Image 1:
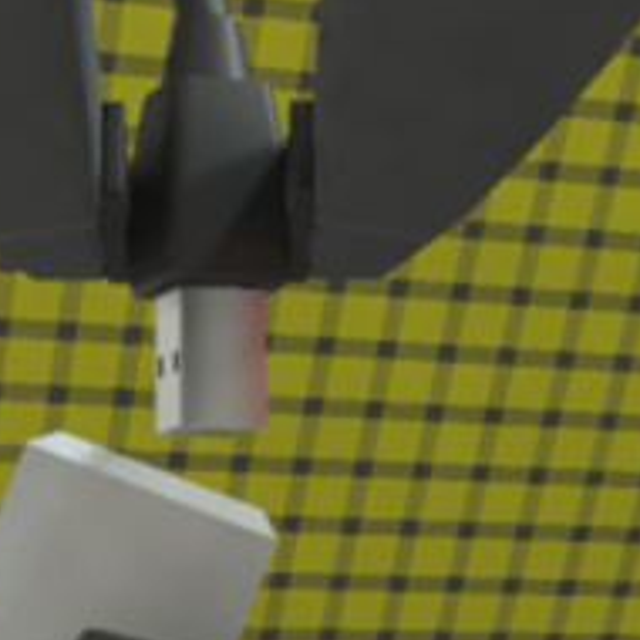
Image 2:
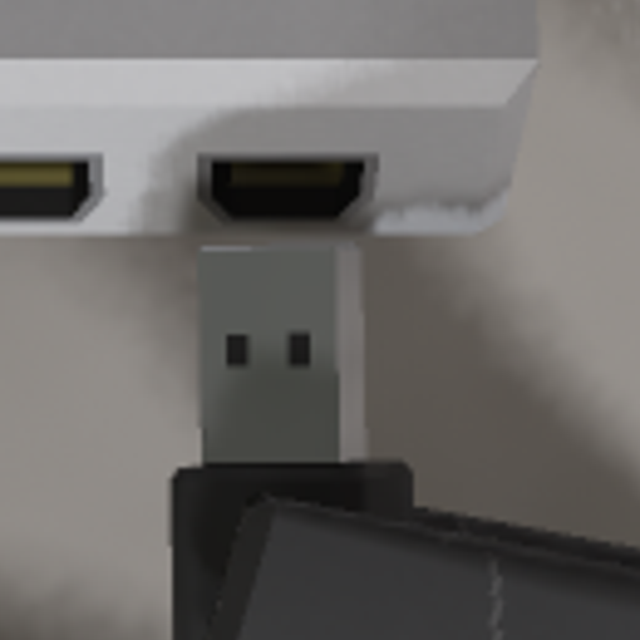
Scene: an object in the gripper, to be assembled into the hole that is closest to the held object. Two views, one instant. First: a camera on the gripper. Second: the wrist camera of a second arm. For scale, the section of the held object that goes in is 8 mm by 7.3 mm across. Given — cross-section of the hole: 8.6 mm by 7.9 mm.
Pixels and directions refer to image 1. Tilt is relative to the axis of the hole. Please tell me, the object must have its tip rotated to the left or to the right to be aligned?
To the left.

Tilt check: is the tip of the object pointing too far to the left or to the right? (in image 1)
right

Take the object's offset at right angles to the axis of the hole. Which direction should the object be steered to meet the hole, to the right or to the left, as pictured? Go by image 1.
It should be steered to the left.

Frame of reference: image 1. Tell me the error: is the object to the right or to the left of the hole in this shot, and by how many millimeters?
To the right, 4.1 millimeters
